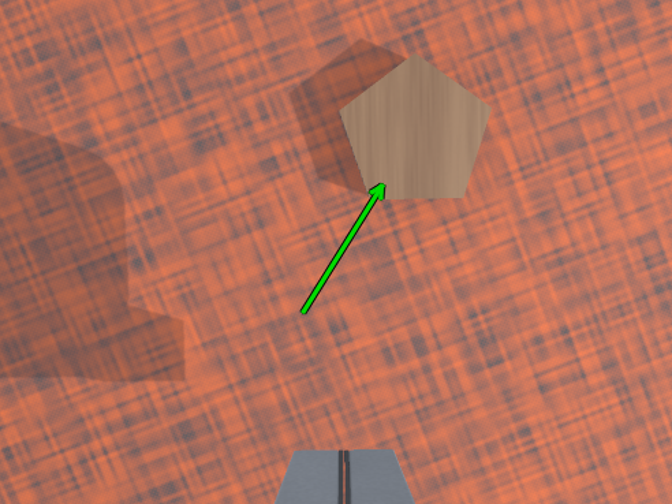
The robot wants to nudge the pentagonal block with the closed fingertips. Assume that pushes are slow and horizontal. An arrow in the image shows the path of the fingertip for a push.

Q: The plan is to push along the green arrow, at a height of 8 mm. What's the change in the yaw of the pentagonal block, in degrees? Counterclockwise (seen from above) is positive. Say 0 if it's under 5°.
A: 0
